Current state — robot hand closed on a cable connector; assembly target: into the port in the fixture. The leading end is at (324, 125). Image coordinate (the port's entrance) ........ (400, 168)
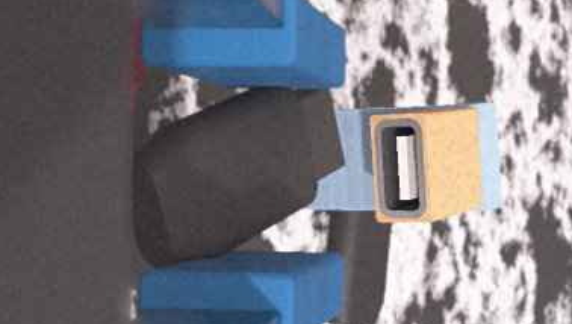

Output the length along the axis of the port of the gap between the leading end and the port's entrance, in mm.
13.0
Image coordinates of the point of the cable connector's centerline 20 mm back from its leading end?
(222, 177)
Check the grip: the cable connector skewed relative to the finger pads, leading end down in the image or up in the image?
Up
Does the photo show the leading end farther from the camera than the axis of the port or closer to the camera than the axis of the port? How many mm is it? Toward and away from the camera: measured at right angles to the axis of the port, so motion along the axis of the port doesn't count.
2.9 mm farther
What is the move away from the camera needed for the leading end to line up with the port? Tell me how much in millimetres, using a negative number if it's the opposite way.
-2.9
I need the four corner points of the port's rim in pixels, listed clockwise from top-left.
(380, 127), (415, 125), (420, 210), (385, 210)
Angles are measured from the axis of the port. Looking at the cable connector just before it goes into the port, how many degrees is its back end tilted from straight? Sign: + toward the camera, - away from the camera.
-7.3°
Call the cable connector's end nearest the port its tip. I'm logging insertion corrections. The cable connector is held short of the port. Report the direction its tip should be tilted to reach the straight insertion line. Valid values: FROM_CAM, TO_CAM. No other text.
FROM_CAM
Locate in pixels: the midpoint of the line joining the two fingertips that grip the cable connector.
(283, 169)
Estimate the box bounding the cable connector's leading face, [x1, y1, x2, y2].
[301, 84, 347, 166]
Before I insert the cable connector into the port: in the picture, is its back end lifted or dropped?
Dropped
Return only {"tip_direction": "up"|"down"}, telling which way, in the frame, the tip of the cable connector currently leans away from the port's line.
{"tip_direction": "up"}
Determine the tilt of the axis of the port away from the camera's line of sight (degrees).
32.0
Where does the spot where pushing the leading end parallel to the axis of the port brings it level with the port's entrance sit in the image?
(376, 120)
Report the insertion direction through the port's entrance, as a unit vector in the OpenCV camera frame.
[0.50, -0.11, 0.86]
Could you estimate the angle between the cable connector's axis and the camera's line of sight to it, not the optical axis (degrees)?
44.2
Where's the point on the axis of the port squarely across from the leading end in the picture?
(350, 178)
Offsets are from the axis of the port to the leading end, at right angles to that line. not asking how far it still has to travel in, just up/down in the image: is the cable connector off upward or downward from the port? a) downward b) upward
b
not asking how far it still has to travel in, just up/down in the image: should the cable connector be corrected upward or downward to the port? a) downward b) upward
a
